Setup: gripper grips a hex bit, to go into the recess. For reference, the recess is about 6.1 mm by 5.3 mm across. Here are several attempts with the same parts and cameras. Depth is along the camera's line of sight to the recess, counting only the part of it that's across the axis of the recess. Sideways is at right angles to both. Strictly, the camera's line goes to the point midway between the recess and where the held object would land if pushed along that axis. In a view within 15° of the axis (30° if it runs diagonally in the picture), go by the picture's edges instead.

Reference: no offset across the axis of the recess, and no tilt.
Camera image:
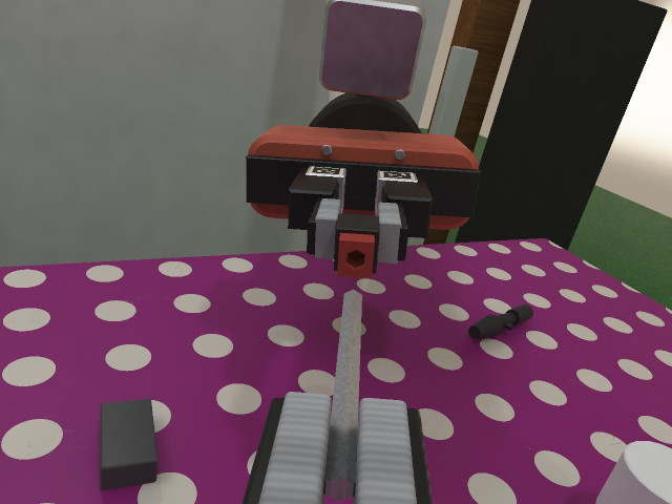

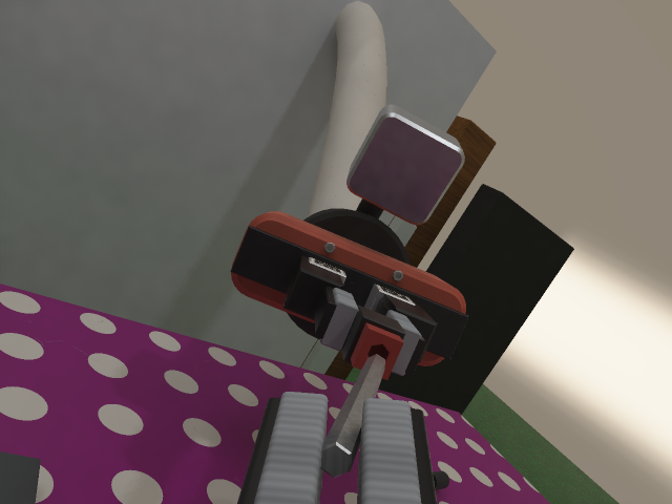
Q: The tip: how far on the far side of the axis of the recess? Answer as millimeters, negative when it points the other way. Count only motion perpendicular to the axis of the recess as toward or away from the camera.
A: -1

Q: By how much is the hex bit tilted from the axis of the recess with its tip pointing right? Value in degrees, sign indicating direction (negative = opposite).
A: +9

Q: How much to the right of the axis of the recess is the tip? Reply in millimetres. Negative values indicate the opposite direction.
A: -1
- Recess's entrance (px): x=378, y=354
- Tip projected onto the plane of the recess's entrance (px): x=372, y=353

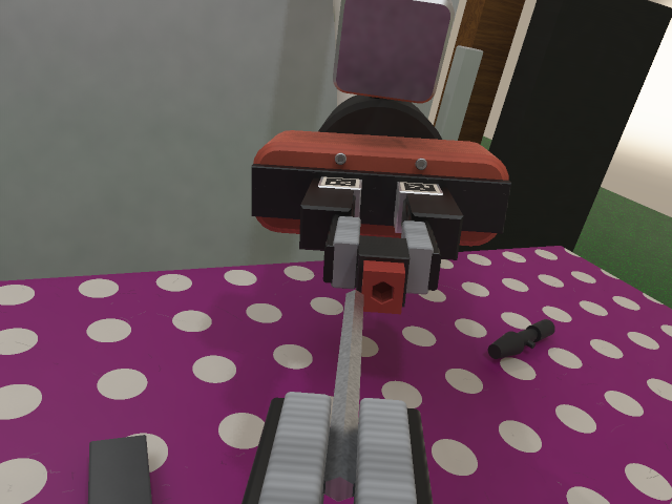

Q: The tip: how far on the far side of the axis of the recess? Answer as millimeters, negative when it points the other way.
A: 0

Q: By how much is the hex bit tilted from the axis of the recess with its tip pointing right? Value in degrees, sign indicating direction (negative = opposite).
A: 0

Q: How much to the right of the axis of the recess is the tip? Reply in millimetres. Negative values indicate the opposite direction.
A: -7
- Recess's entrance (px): x=382, y=292
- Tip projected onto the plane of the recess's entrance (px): x=355, y=294

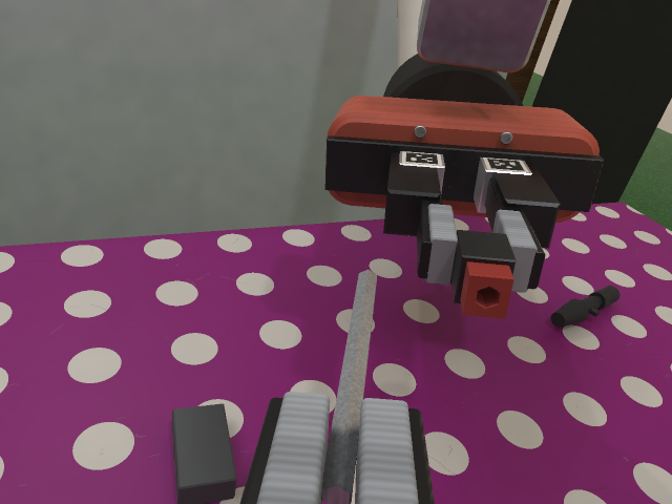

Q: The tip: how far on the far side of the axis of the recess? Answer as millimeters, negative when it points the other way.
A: -8

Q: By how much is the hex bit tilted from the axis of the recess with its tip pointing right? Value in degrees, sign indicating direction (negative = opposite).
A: 0

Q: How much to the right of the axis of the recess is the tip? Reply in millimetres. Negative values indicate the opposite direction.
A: -29
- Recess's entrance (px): x=487, y=297
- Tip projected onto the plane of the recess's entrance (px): x=368, y=275

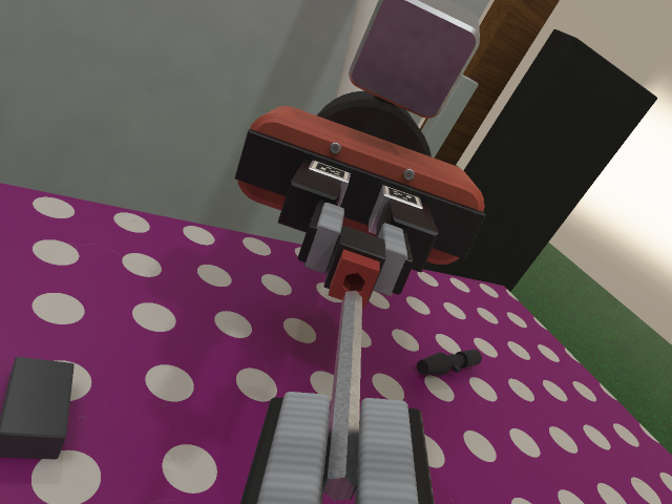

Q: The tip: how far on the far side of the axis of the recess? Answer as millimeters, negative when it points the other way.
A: 0

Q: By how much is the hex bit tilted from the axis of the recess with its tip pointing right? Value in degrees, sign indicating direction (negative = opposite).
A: 0

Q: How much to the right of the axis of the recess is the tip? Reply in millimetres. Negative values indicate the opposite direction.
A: 0
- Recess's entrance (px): x=353, y=283
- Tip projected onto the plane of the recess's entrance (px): x=353, y=284

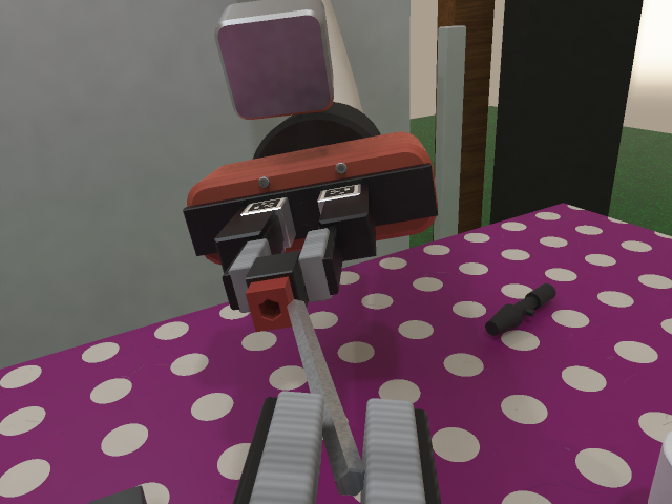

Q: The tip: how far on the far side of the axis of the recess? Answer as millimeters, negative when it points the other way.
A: -5

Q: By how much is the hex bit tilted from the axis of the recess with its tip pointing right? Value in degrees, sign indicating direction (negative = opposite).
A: -13

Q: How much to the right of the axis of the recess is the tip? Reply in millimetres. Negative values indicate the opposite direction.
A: +6
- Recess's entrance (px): x=270, y=310
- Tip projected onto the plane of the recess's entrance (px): x=298, y=300

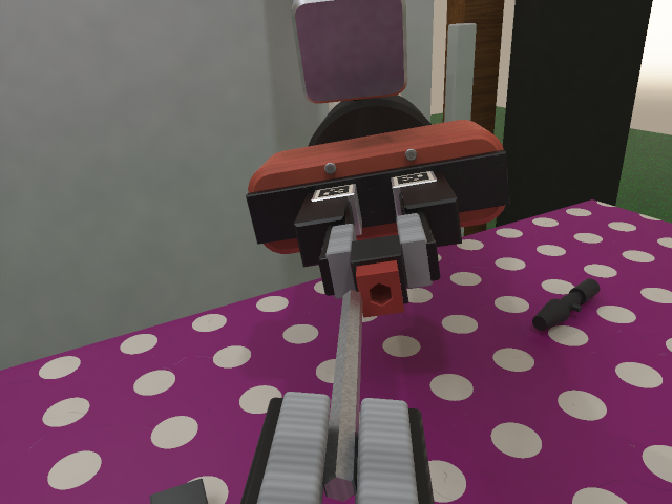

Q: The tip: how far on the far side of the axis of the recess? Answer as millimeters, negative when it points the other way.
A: +1

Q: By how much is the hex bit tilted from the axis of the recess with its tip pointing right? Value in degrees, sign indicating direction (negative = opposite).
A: 0

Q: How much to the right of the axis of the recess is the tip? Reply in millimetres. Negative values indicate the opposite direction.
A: -7
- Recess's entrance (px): x=380, y=294
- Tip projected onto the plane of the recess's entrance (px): x=353, y=297

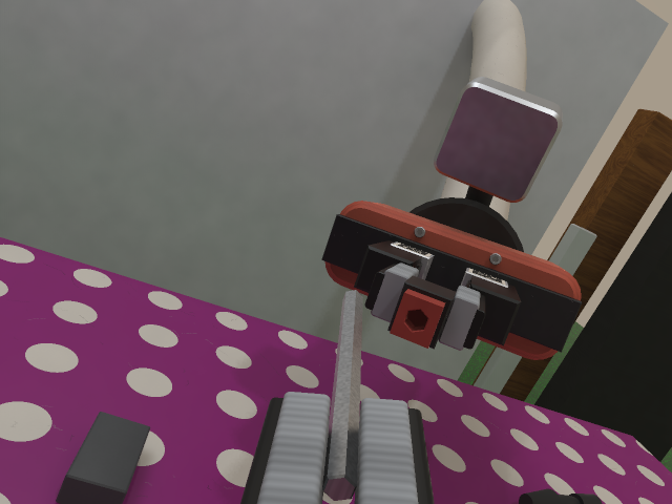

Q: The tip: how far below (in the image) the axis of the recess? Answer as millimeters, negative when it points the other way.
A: -6

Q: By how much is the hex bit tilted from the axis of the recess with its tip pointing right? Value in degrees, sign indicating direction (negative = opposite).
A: -12

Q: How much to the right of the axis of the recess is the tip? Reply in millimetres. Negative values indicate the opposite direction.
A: -15
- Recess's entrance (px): x=416, y=320
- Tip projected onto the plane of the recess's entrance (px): x=358, y=294
